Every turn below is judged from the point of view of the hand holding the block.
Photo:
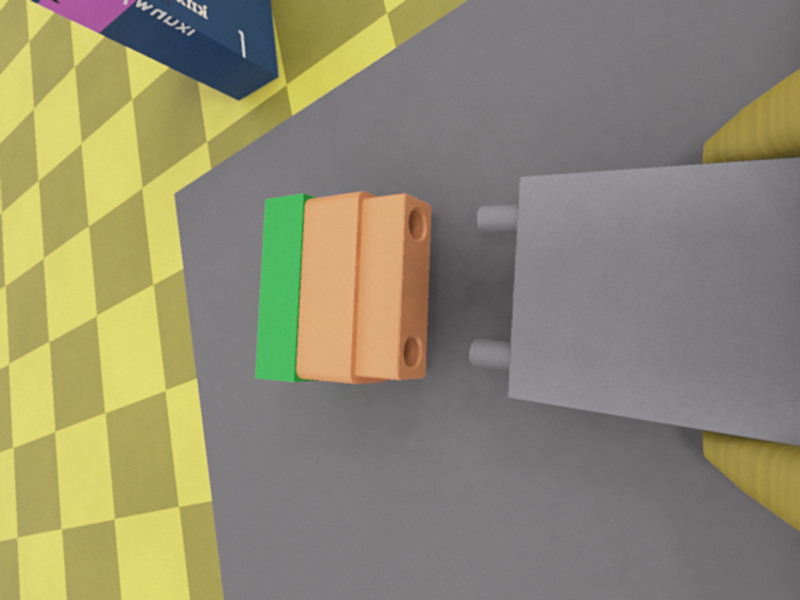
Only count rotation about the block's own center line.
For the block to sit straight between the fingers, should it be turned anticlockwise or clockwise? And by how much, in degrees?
0°

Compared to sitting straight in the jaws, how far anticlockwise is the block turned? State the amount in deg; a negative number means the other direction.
0
